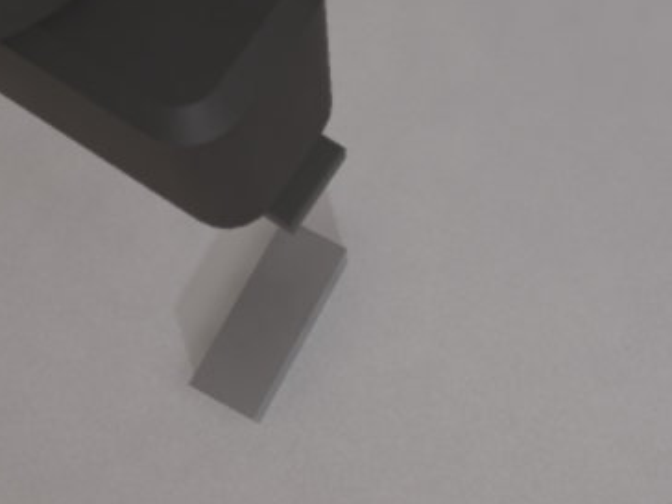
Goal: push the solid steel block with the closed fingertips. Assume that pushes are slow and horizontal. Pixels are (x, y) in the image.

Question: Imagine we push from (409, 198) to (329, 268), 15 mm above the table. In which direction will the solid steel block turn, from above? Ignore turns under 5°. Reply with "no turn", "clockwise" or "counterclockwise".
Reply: no turn
